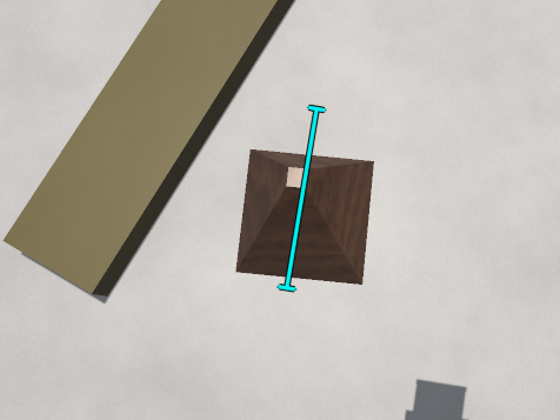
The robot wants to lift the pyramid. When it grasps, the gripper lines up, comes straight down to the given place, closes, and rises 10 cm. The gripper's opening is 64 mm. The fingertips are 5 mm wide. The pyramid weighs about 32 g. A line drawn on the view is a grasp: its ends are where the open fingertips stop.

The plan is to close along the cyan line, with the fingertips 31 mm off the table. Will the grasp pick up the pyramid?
Yes.
